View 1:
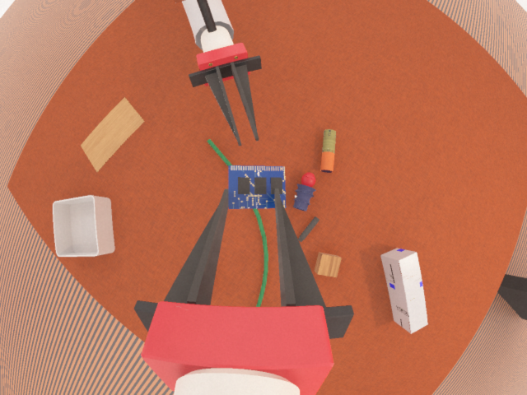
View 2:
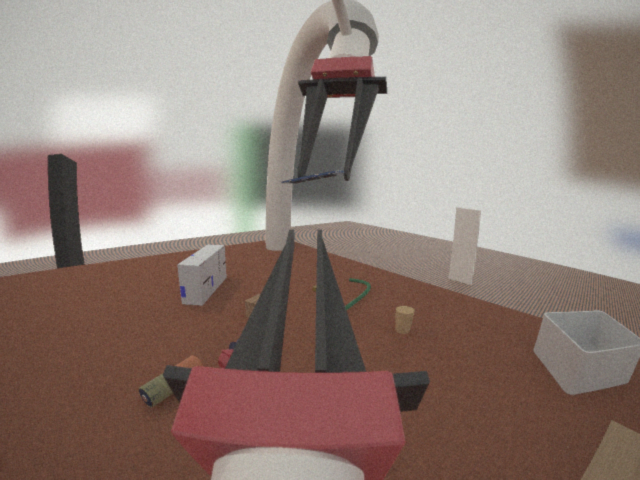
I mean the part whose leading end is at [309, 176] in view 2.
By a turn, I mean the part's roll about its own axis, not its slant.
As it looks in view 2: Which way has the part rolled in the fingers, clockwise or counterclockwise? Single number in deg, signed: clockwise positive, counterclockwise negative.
-12

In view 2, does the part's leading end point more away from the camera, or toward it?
Toward

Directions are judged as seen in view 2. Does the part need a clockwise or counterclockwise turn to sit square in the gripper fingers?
Clockwise

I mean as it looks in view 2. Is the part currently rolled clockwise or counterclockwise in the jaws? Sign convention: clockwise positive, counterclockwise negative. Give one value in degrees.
-12

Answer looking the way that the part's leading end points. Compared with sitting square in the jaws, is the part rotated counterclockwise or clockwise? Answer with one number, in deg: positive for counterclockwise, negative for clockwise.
-12
